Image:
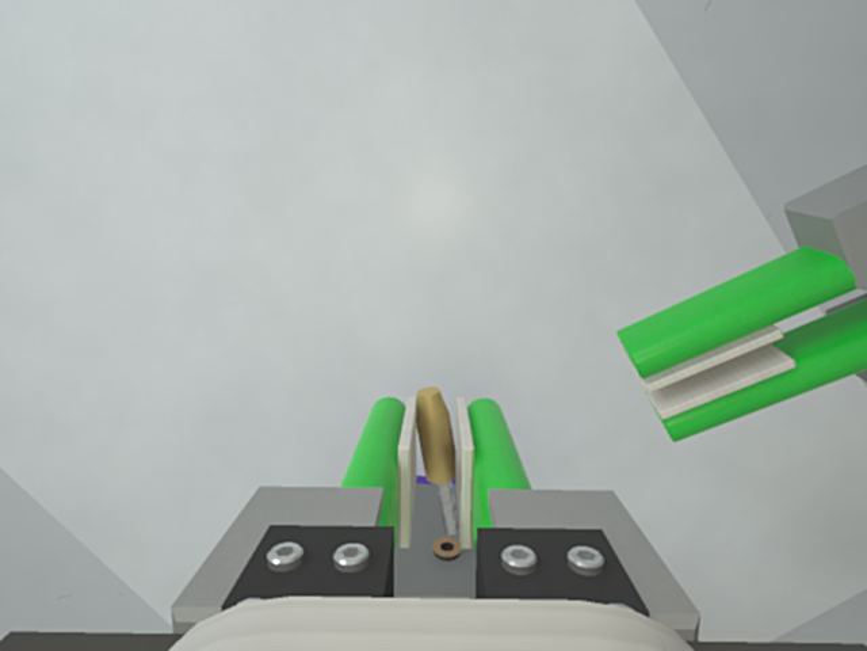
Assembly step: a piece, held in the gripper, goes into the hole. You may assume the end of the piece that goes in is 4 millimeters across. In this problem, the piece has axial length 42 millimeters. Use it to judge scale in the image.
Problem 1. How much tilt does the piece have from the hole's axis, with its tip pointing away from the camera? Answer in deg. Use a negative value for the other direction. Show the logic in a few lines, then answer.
If it were straight, the piece would be seen about 54° from end-on
It's seen about 53° from end-on
Its back end leans 54 - 53 = 1° closer to the camera, so its tip points farther from the camera
Final answer: 1
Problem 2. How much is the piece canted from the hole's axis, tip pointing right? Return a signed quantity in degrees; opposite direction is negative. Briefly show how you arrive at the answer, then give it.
Tip at (452, 532)
30 mm back along its center line: (435, 433)
If it were straight, that would be at (454, 431)
The difference has a component of 19.0 px left
At about 3.88 px/mm, that's 19.0 / 3.88 = 4.9 mm
Its back end leans asin(4.9 / 30) = 9° that way, so its tip points right
Final answer: 9
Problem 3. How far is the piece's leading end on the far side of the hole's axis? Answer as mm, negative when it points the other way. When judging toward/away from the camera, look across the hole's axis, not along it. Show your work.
Tip at (452, 532), hole at (447, 546)
Gap along the axis ≈ 12.6 mm
Pushed straight in, it lands at (451, 571)
Its miss has a component of 24.5 px closer to the camera
Scale that way ≈ 2.4 px/mm
Offset = 24.5 / 2.4 = 10.2 mm
Final answer: -10.2
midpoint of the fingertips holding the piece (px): (436, 436)
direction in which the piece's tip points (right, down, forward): [0.16, 0.95, 0.26]
